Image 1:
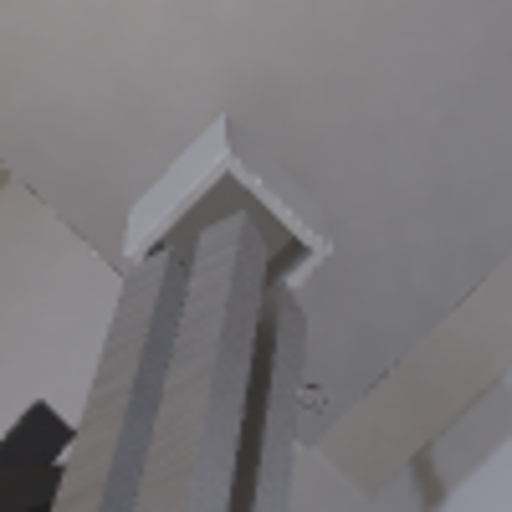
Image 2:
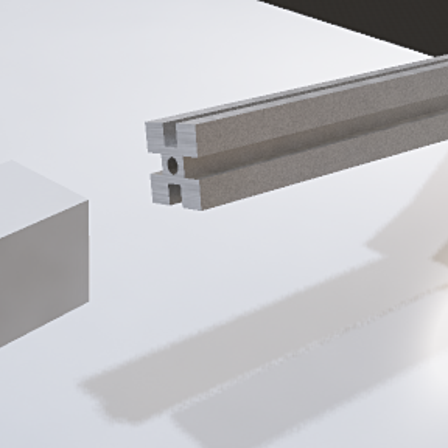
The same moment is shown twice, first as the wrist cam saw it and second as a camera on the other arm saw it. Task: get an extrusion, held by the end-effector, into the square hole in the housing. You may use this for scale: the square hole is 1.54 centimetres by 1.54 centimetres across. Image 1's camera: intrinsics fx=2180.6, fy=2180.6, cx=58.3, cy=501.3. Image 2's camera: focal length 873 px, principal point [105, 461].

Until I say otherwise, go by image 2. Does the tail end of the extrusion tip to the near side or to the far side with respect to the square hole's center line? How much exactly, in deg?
near side, 6.3°
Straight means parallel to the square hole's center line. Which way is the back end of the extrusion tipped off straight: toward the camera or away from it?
The back end is tipped toward the camera.
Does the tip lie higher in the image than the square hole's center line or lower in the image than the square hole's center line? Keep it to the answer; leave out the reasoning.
higher
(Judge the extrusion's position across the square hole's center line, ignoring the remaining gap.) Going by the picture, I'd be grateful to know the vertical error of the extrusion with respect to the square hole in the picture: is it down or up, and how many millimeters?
Up, 2 mm
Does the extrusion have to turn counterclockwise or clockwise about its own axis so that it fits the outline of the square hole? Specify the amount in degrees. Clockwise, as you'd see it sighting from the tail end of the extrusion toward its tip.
counterclockwise, 17.3°
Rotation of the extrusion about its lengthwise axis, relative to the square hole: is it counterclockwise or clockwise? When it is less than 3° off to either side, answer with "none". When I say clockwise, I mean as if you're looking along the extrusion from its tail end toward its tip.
clockwise
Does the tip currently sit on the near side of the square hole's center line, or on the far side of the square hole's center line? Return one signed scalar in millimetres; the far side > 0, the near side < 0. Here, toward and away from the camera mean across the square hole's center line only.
-1
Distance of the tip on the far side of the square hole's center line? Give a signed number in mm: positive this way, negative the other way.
-1
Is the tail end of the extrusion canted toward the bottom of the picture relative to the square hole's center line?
yes
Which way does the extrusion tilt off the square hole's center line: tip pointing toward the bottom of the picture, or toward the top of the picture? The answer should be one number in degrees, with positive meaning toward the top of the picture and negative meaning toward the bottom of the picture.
7.5
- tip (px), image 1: [218, 294]
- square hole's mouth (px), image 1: [228, 255]
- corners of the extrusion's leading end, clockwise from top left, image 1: [128, 267], [245, 209], [307, 320], [192, 376]
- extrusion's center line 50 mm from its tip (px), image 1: [178, 487]
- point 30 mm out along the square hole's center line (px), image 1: [232, 308]
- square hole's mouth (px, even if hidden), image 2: [52, 230]
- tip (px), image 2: [172, 165]
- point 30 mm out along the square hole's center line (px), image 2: [173, 176]
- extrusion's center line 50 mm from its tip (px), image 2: [360, 117]
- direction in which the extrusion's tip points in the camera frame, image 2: [-0.83, 0.35, -0.44]
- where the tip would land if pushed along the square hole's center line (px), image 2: [52, 219]
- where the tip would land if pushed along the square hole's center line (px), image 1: [215, 243]
